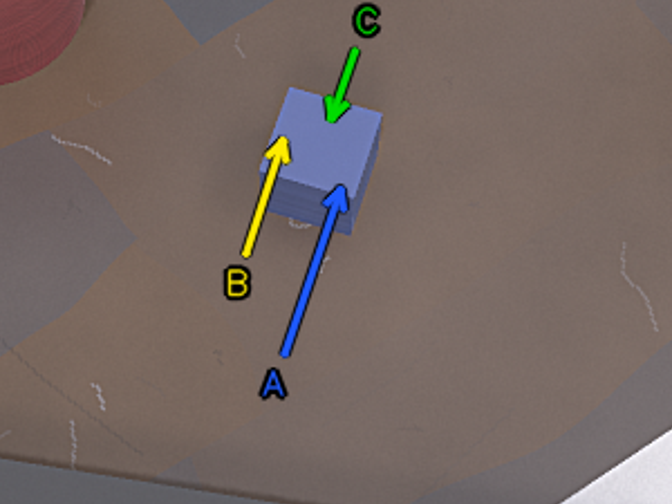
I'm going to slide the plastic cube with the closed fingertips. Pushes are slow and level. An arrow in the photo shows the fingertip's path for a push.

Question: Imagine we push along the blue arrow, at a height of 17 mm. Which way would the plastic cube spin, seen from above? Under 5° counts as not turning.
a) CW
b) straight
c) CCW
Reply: c
